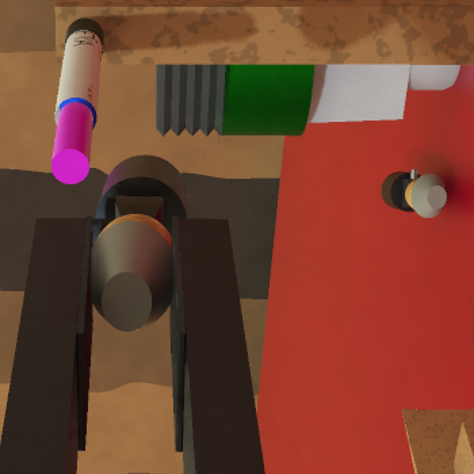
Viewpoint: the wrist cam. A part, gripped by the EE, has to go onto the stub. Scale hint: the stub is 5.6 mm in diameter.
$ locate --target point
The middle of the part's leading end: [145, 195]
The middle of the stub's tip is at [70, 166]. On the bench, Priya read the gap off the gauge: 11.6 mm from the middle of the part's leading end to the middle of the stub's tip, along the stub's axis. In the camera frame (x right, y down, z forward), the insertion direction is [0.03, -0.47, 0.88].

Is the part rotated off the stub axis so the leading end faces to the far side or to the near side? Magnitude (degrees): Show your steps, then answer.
If it were straight, the part would be seen about 24° from end-on
It's seen about 13° from end-on
Its back end leans 24 - 13 = 11° to the near side, so its leading end points to the far side
Answer: far side, 11°
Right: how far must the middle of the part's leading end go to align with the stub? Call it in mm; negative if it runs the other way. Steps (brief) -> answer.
Leading end at [145, 195], stub at [70, 166]
Gap along the axis ≈ 11.6 mm
Pushed straight on, it lands at [144, 163]
Its miss has a component of 74.3 px right
Scale that way ≈ 6.82 px/mm
Offset = 74.3 / 6.82 = 10.9 mm
Answer: -10.9
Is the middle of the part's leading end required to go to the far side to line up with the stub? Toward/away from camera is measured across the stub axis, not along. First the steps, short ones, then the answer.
Leading end at [145, 195], stub at [70, 166]
Gap along the axis ≈ 11.6 mm
Pushed straight on, it lands at [144, 163]
Its miss has a component of 7.1 px to the near side
Scale that way ≈ 6.3 px/mm
Offset = 7.1 / 6.3 = 1.1 mm
Answer: yes
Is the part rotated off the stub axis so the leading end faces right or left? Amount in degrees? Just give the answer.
right, 3°
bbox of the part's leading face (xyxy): [103, 154, 186, 236]
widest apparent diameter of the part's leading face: 84 px
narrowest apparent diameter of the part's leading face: 81 px
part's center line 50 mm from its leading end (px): [126, 301]
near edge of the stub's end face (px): [70, 149]
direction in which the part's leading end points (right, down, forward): [0.08, -0.28, 0.96]
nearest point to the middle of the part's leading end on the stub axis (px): [66, 199]
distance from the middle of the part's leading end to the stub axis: 11.0 mm
